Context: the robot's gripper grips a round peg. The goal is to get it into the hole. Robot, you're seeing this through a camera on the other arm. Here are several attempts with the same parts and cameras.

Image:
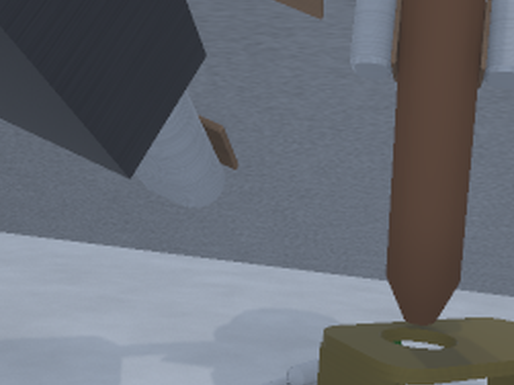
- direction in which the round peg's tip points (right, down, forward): [-0.04, 0.96, 0.27]

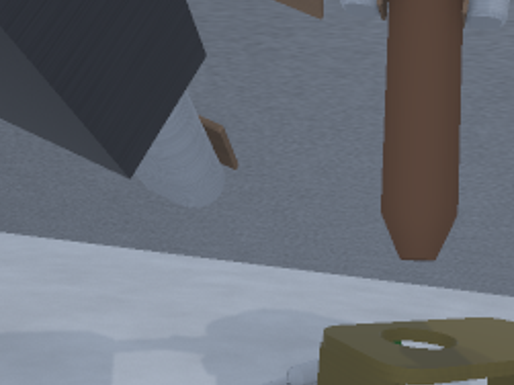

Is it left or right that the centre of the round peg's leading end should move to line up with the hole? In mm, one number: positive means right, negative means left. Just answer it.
2.7
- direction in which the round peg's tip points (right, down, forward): [-0.04, 0.99, -0.12]

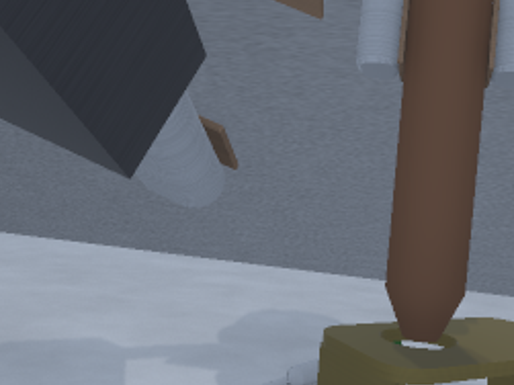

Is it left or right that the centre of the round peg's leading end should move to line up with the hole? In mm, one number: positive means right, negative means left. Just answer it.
-0.6
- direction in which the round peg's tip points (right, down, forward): [-0.08, 0.99, 0.06]

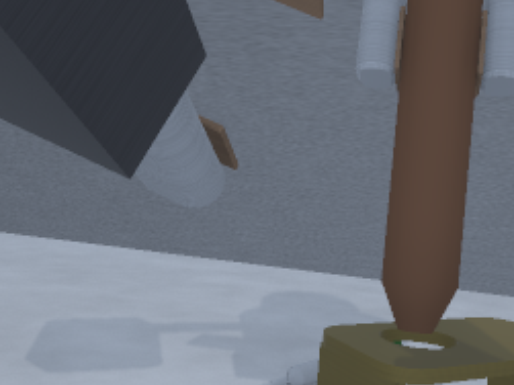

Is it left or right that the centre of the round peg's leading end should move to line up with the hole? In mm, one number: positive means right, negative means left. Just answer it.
1.3
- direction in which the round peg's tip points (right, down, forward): [-0.10, 0.99, -0.05]
